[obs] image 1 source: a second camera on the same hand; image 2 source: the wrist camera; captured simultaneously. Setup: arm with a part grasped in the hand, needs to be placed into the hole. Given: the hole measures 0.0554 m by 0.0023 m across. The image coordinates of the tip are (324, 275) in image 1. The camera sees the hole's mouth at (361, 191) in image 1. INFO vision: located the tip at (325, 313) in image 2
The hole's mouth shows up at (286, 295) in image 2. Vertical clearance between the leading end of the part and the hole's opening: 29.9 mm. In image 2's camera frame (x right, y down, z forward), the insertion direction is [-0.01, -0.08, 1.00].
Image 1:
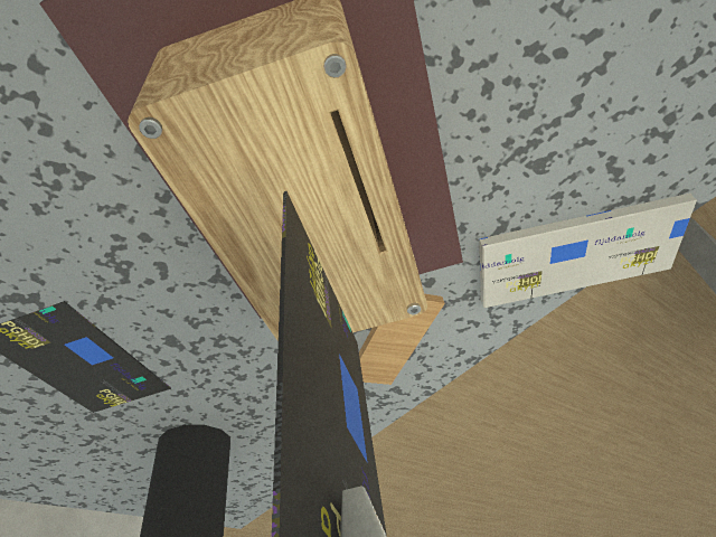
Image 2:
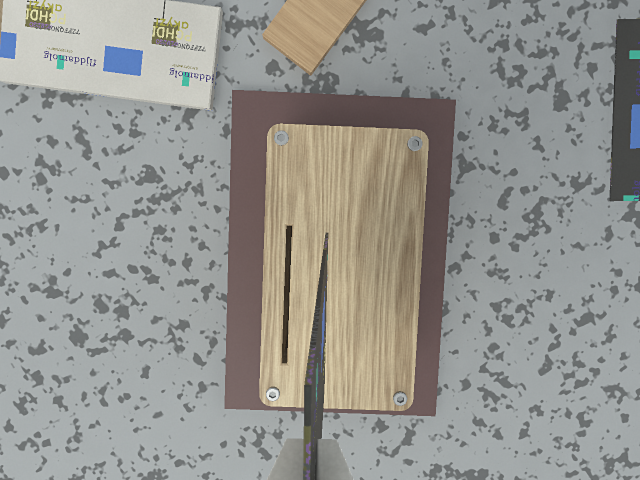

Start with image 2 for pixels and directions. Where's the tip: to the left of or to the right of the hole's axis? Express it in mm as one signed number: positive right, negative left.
15
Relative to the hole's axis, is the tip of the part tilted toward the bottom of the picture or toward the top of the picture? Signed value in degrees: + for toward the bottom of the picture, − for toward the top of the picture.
-9
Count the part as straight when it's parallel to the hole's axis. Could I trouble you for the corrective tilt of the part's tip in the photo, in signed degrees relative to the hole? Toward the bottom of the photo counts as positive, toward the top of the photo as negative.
+9°
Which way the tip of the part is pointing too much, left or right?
It points too much to the right.
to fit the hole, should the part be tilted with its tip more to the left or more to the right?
left
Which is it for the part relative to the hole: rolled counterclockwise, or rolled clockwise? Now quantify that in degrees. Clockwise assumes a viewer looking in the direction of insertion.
counterclockwise, 1°
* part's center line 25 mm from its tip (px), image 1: (330, 339)
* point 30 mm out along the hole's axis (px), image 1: (374, 258)
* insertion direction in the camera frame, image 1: [-0.11, -0.70, 0.71]
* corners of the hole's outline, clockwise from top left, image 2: (286, 225), (292, 225), (287, 363), (281, 363)
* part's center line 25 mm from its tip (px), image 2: (322, 349)
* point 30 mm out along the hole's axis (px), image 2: (280, 314)
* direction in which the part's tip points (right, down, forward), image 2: [0.04, -0.24, 0.97]
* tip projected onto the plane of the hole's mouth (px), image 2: (323, 294)
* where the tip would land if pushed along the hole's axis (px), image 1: (318, 207)
